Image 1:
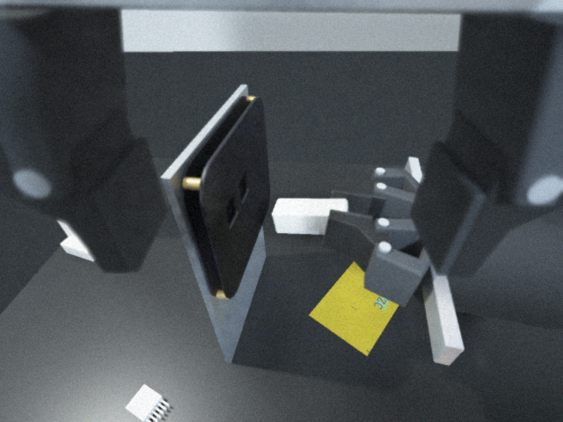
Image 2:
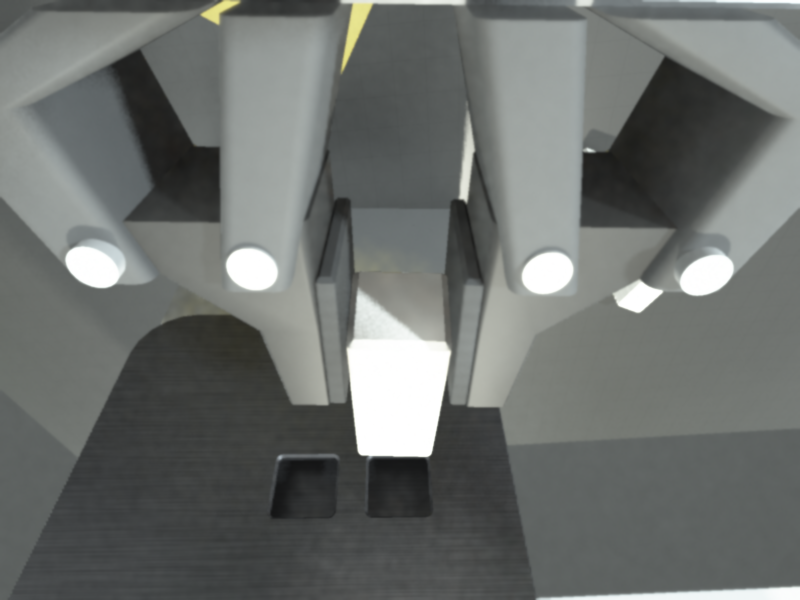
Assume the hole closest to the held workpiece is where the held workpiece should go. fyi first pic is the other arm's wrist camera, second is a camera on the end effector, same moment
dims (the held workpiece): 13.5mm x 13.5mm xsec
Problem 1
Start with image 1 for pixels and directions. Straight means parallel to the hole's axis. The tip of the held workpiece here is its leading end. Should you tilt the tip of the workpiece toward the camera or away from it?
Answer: toward
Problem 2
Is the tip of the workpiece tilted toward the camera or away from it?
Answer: away
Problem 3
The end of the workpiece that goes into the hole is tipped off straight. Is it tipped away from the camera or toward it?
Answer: away
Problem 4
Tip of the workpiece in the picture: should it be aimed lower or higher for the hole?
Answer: higher
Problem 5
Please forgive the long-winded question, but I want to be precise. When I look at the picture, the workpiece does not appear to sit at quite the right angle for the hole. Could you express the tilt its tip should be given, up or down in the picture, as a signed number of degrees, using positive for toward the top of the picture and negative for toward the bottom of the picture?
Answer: +5°
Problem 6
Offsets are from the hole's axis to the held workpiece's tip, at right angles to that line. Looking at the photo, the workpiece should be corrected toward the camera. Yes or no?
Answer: Yes
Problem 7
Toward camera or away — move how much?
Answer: 1.4 mm toward the camera.
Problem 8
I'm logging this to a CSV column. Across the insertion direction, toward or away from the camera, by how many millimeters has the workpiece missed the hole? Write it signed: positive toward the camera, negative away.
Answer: -1.4
